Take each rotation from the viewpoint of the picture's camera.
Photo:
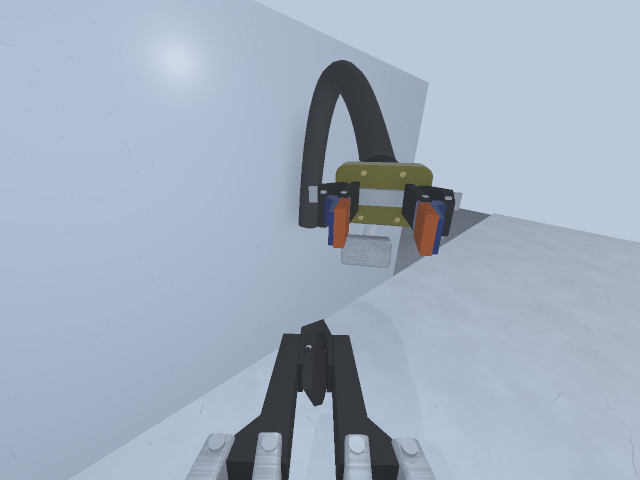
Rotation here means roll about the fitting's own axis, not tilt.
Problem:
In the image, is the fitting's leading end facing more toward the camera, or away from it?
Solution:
away
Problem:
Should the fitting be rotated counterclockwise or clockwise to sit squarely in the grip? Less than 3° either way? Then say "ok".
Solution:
clockwise
